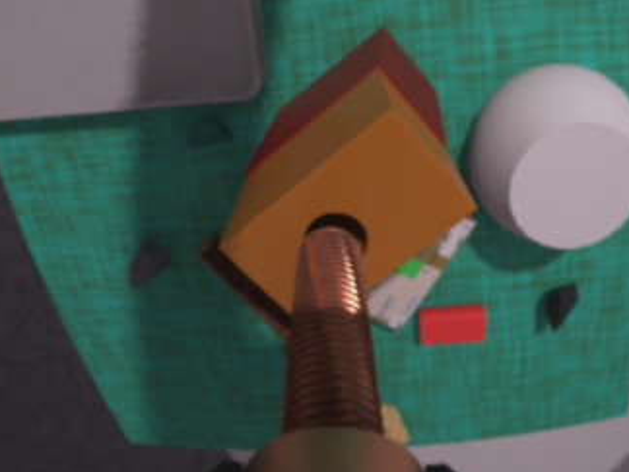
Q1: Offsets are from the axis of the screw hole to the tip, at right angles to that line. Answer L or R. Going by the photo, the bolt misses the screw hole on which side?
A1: L

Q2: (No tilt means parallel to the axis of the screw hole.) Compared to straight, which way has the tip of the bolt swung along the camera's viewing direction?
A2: Away from the camera

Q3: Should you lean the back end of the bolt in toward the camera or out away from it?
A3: away

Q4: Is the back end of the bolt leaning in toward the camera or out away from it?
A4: toward
